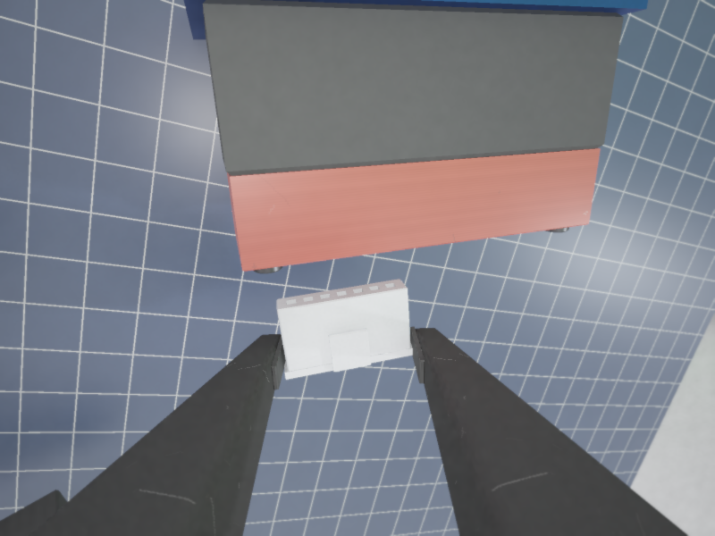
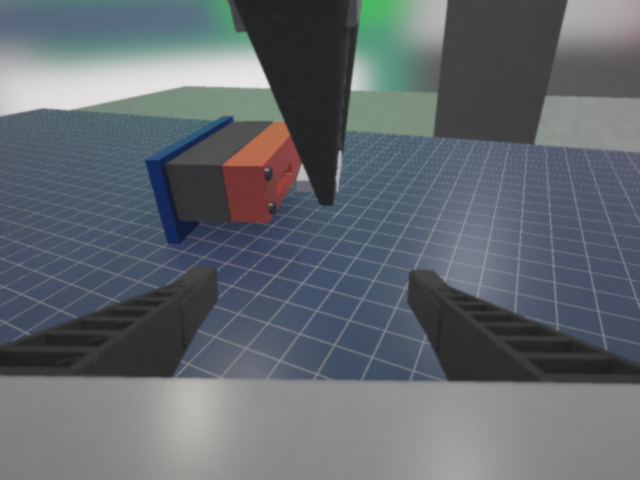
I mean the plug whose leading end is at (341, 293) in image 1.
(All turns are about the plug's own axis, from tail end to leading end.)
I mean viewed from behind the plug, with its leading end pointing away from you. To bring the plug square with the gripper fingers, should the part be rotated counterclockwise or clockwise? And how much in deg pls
10° counterclockwise
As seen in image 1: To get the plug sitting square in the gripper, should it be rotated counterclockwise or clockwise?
clockwise
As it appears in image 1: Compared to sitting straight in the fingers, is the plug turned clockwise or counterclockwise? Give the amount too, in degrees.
10° counterclockwise
